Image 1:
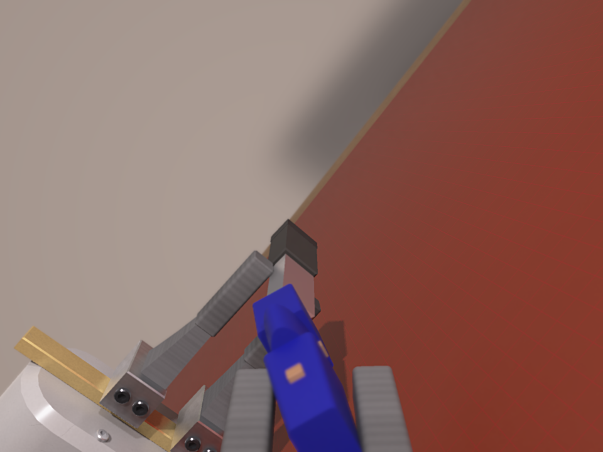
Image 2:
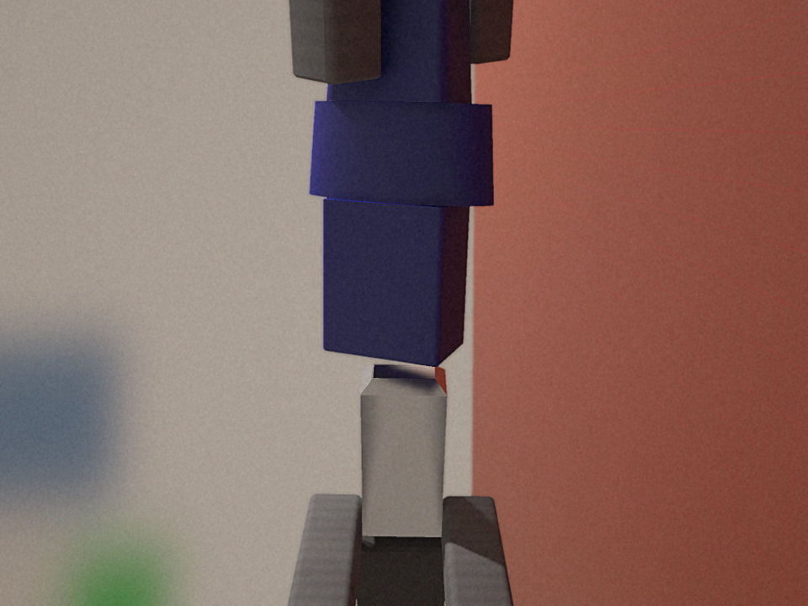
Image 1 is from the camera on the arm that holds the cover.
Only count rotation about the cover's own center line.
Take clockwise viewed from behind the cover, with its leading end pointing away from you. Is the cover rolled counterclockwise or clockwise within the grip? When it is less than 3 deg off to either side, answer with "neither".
counterclockwise

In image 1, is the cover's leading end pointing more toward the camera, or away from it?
away

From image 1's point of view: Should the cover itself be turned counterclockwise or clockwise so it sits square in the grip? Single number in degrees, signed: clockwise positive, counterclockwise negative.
26
